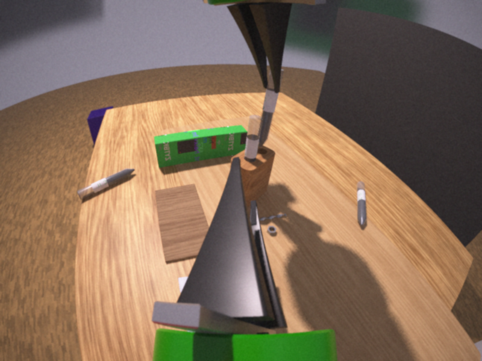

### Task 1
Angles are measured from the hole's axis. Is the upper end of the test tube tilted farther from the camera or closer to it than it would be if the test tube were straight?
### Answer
farther

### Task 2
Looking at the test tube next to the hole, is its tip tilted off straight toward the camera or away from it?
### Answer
Its tip is tilted off toward the camera.

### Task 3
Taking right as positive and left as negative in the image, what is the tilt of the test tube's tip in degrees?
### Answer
-2.7°

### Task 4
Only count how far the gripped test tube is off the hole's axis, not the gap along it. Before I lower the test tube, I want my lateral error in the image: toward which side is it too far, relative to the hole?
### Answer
The left.

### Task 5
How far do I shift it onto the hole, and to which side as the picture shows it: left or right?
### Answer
2 mm to the right
